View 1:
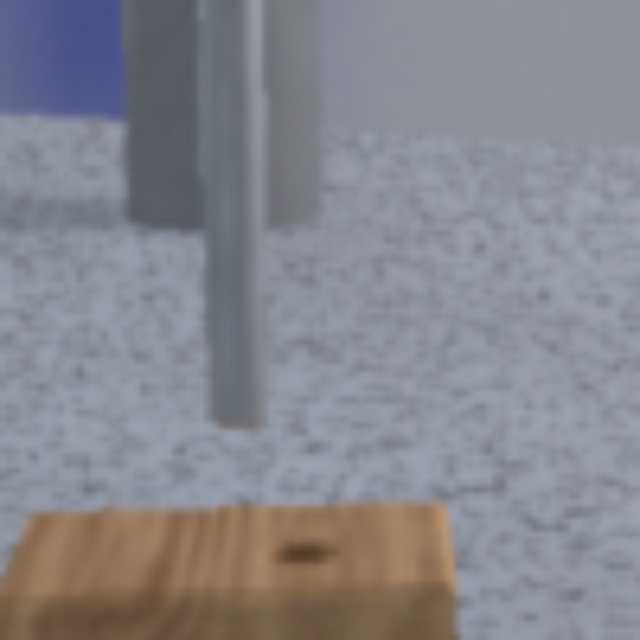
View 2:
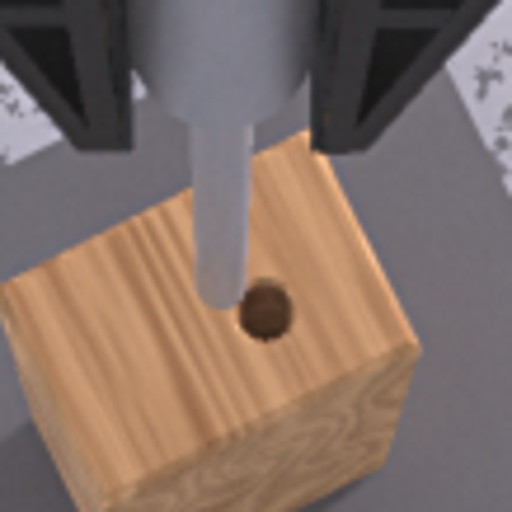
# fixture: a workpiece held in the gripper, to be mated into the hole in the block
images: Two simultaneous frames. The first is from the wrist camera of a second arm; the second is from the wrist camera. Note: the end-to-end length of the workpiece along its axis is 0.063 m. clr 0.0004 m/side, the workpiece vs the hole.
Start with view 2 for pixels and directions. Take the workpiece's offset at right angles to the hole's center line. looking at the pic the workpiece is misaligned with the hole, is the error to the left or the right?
to the left
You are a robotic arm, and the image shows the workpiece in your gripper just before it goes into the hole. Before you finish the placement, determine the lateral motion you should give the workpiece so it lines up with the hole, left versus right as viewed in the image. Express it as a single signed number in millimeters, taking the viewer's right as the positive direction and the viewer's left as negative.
+4.1 mm
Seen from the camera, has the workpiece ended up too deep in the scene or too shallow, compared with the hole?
Too shallow
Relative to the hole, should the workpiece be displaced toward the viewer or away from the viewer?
Away from the viewer
